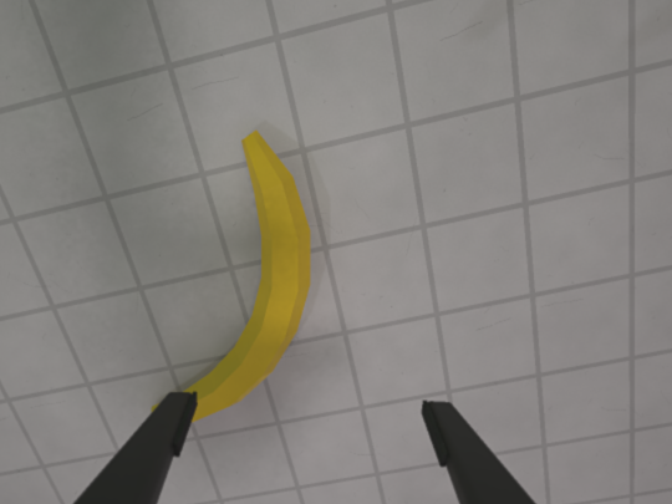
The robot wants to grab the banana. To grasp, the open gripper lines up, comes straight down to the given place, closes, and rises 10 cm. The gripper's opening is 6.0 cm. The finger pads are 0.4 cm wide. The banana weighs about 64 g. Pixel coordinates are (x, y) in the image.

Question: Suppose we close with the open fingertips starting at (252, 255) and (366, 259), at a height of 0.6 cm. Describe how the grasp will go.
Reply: It's held firmly, and lifts cleanly.
